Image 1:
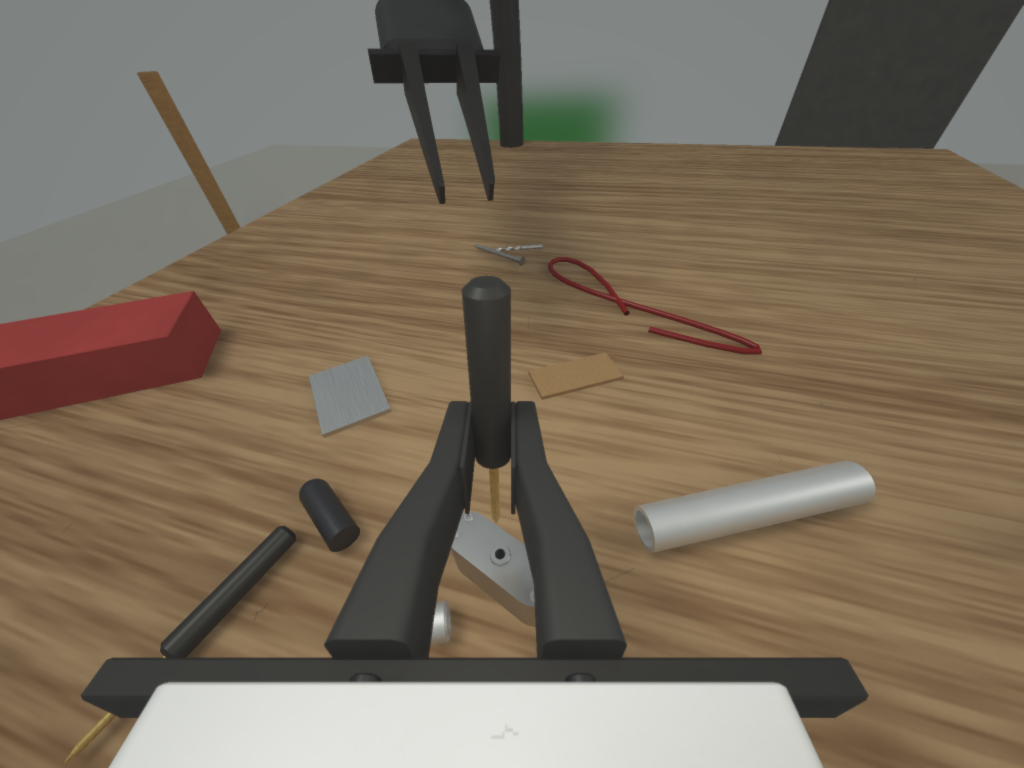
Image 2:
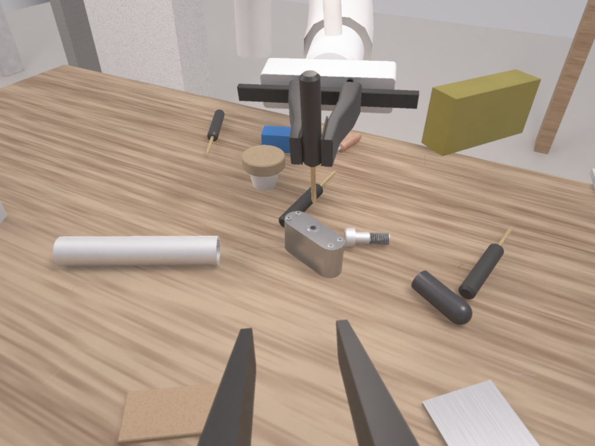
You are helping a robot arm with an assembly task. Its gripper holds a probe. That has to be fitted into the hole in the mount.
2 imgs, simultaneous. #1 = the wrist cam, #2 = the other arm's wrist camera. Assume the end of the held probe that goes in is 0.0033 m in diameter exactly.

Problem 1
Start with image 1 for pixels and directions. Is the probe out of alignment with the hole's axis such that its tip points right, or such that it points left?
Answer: left

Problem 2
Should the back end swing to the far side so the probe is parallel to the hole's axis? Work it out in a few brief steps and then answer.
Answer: Tip at (496, 523)
50 mm back along its center line: (492, 428)
If it were straight, that would be at (484, 444)
The difference has a component of 15.4 px to the far side
At about 2.58 px/mm, that's 15.4 / 2.58 = 6.0 mm
Its back end leans asin(6.0 / 50) = 7° that way, so its tip points to the near side
Answer: no

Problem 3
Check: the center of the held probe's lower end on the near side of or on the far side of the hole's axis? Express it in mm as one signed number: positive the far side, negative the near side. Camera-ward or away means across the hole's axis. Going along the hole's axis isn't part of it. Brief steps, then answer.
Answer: Image 1: tip at (496, 523), hole at (500, 553)
Image 2: tip at (314, 205), hole at (313, 227)
Let g be the gap along the axis, d the offset away from image 1's camera, and s the offset to the right in image 1
s ≈ 0.3 mm
In image 1 it looks 11.0 mm out along the axis: 0.38 g + 0.92 d = 11.0
In image 2 it looks 15.7 mm out along the axis: 0.78 g - 0.62 d - 0.03 s = 15.7
Solving: g = 22.3 mm, d = 2.7 mm
Answer: +2.7
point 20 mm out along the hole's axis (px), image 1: (496, 532)
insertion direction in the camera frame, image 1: [0.04, 0.72, 0.69]
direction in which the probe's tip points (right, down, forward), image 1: [0.00, 0.80, 0.60]
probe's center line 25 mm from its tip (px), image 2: (313, 177)
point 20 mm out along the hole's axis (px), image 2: (314, 205)
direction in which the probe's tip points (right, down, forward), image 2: [0.05, 0.71, 0.70]
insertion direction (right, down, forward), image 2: [-0.01, 0.79, 0.62]
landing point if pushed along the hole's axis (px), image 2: (313, 229)
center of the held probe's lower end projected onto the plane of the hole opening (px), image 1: (499, 547)

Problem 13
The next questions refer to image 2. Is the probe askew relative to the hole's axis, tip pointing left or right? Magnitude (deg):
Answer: 3° right

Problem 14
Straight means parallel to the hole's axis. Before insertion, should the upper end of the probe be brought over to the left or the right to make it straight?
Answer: right
